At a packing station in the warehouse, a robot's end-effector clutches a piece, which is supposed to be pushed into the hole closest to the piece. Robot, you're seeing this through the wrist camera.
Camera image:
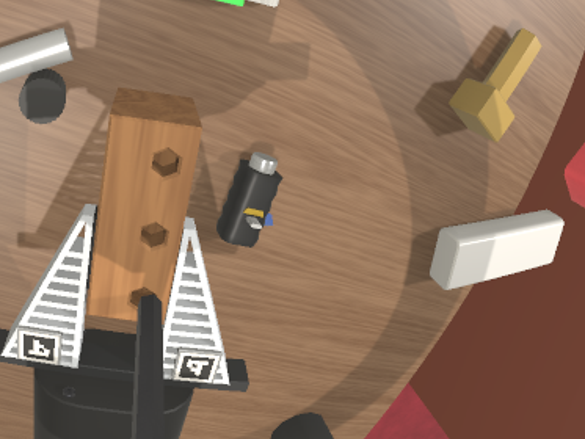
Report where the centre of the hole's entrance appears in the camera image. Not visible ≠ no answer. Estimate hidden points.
(142, 299)

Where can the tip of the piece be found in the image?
(149, 302)

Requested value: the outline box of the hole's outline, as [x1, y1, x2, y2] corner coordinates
[130, 289, 154, 309]

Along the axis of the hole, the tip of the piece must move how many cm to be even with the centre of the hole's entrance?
0.11 cm

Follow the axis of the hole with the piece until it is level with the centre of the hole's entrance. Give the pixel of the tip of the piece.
(149, 301)

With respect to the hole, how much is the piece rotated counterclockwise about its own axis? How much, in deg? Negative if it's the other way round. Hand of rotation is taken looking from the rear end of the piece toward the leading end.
-9.4

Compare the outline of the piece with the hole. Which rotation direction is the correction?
Counterclockwise
